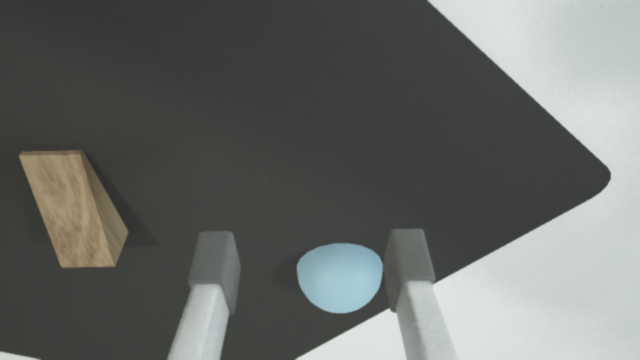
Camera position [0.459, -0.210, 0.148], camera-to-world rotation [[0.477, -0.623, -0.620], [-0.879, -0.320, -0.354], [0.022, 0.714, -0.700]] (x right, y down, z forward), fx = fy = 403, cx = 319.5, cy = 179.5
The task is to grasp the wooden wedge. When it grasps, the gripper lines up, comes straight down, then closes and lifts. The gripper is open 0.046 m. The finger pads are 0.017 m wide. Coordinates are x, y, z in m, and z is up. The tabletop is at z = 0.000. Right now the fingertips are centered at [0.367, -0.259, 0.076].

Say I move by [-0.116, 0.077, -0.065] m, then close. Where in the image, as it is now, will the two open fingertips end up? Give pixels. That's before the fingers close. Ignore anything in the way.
[38, 223] and [125, 222]

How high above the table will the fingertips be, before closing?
0.011 m

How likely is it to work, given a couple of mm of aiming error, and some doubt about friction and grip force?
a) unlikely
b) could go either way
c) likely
c

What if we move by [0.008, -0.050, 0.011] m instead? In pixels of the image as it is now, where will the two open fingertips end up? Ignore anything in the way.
[390, 305] and [532, 302]

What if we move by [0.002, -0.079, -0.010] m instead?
[432, 277] and [548, 276]

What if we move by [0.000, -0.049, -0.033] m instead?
[361, 212] and [472, 211]

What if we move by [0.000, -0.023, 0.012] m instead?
[305, 303] and [453, 300]

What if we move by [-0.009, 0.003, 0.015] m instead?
[211, 307] and [367, 304]

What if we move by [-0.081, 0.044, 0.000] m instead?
[60, 327] and [177, 325]

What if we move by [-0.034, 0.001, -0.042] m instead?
[220, 209] and [326, 208]
